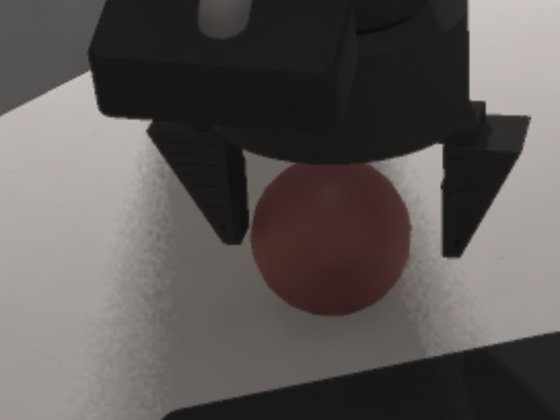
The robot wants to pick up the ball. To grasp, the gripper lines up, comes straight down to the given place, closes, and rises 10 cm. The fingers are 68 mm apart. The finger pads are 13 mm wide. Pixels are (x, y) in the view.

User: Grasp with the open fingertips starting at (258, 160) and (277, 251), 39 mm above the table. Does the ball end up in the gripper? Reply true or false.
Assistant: false
